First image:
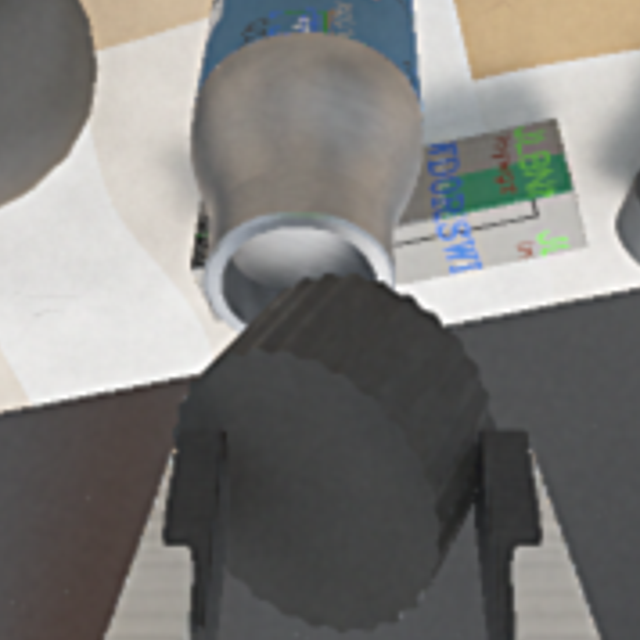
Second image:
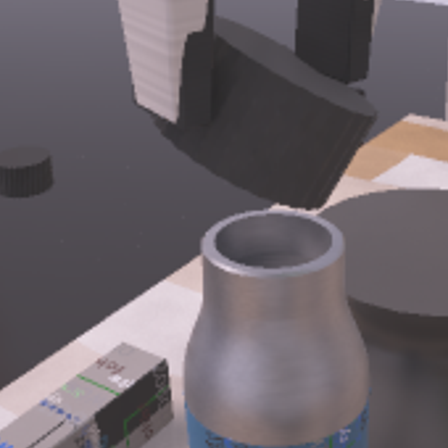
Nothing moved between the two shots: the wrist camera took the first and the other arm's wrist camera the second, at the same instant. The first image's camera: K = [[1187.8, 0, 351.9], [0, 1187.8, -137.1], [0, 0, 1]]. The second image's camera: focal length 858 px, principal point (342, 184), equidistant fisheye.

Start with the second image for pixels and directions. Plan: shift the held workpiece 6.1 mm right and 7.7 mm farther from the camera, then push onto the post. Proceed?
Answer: No. Tilt the held workpiece's back end 30° left and 5° closer to the camera, pivoting on its leading end. Then make that move, and slide it straight on.
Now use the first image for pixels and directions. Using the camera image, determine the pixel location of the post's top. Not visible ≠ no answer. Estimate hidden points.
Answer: (299, 286)
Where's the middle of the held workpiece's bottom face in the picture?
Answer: (366, 400)
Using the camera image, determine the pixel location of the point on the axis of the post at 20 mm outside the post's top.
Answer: (293, 404)
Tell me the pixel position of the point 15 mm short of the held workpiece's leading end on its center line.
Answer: (313, 472)
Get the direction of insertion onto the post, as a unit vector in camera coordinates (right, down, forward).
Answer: [0.00, -0.46, 0.89]
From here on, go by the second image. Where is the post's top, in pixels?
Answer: (273, 239)
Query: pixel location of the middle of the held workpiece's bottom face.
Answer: (238, 154)
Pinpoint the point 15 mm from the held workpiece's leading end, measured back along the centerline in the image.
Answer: (279, 81)
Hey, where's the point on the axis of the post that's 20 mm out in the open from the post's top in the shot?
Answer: (271, 143)
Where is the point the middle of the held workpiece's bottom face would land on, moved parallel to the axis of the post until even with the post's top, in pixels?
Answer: (241, 259)
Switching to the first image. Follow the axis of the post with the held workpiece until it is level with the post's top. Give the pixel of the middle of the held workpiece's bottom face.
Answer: (365, 276)
